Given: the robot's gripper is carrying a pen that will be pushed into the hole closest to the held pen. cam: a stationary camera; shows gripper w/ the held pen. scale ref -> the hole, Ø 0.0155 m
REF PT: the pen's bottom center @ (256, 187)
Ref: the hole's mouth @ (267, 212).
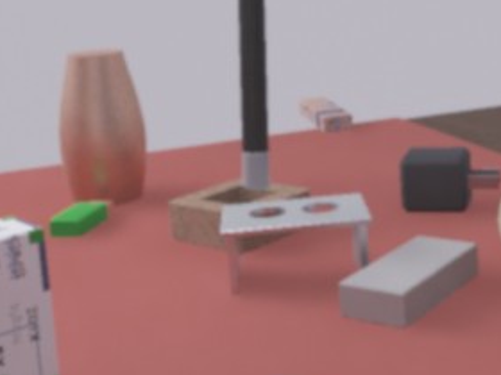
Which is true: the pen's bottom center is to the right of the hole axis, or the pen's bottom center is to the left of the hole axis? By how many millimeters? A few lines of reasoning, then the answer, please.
Bottom at (256, 187), hole at (267, 212)
Gap along the axis ≈ 10.3 mm
Pushed straight in, it lands at (258, 212)
Its miss has a component of 9.3 px to the left
Scale that way ≈ 2.5 px/mm
Offset = 9.3 / 2.5 = 3.7 mm
Answer: left, 3.7 mm
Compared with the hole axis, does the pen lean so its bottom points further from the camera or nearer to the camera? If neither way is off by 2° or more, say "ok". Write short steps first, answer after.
If it were straight, the pen would be seen about 76° from end-on
It's seen about 80° from end-on
Its tail end leans 80 - 76 = 4° further from the camera, so its bottom points nearer to the camera
Answer: nearer
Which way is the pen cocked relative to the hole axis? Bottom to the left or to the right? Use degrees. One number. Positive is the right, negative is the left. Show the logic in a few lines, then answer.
Bottom at (256, 187)
50 mm back along its center line: (253, 63)
If it were straight, that would be at (246, 64)
The difference has a component of 6.3 px to the right
At about 2.53 px/mm, that's 6.3 / 2.53 = 2.5 mm
Its tail end leans asin(2.5 / 50) = 3° that way, so its bottom points to the left
Answer: -3
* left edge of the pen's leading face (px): (245, 187)
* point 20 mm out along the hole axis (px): (263, 163)
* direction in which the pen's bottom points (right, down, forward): [0.02, 1.00, 0.05]
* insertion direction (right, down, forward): [0.07, 0.99, 0.12]
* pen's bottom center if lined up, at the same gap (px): (265, 187)
